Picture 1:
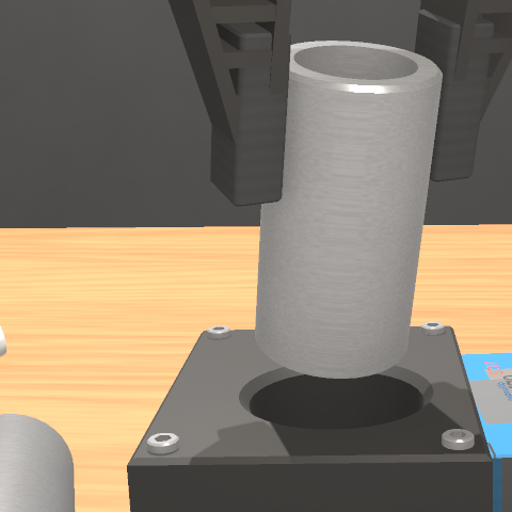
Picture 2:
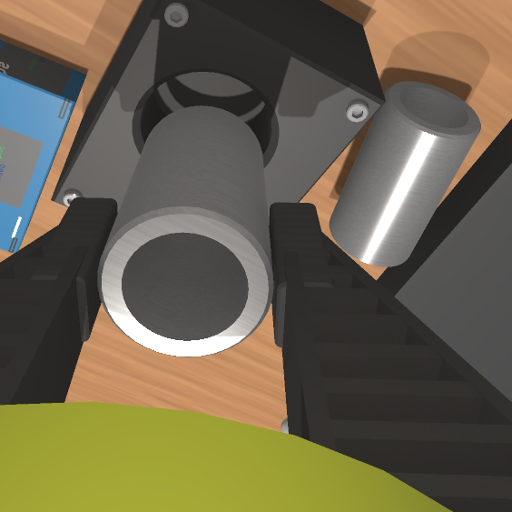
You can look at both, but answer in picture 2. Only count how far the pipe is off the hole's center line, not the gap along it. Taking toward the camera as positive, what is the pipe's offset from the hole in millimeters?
-1.4 mm

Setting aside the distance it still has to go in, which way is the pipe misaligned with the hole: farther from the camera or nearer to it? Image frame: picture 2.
Farther

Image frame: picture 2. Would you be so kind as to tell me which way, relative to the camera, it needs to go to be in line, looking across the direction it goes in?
Toward the camera

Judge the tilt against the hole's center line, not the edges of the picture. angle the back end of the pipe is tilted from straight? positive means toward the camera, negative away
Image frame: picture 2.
+15°

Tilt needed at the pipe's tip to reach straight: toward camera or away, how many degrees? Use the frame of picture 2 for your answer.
Toward, 15°

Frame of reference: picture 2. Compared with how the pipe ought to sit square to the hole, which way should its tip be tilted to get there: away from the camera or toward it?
Toward it
